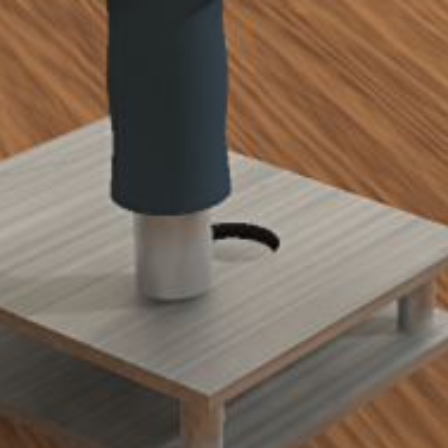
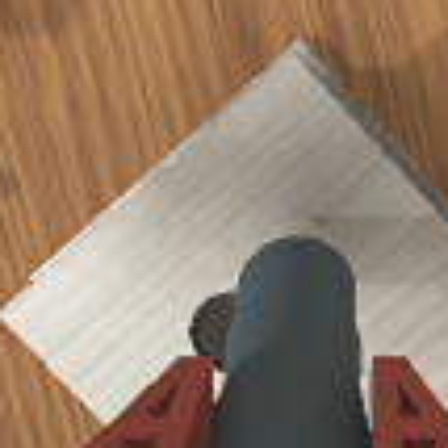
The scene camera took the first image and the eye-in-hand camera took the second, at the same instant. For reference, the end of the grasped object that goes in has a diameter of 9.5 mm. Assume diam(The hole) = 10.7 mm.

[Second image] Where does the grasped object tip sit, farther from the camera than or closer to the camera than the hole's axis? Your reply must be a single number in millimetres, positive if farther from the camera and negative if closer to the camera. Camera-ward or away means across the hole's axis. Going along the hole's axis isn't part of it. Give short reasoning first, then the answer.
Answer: The second image: leading end at x=298, y=252, hole at x=232, y=332
The first image: leading end at x=174, y=283, hole at x=234, y=242
Let g be the gap along the axis, d the offset away from the second image's camera, and s the offset to the right in the second image
s ≈ 6.2 mm
In the second image it looks -12.0 mm out along the axis: 0.45 g + 0.89 d - 0.04 s = -12.0
In the first image it looks -5.1 mm out along the axis: 0.9 g + 0.43 d + 0.03 s = -5.1
Solving: g = 0.6 mm, d = -13.5 mm
Answer: -13.5
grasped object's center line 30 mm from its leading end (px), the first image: x=166, y=54
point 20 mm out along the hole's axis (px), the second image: x=208, y=413
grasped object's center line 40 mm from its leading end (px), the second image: x=290, y=426
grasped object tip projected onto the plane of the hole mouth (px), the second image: x=299, y=250
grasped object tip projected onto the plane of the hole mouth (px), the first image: x=173, y=287
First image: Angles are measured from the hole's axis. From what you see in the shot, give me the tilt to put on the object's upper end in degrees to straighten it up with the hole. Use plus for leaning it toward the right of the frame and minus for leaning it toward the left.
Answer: 3°
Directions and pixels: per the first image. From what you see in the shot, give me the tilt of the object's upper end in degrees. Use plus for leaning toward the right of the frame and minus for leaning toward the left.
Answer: -3°
